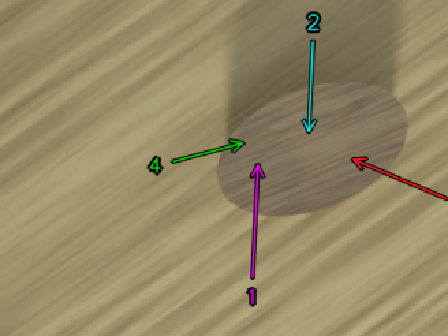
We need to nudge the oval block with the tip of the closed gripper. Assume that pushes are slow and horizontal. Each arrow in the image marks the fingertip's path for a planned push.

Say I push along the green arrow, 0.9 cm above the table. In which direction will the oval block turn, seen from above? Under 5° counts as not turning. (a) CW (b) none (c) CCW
b
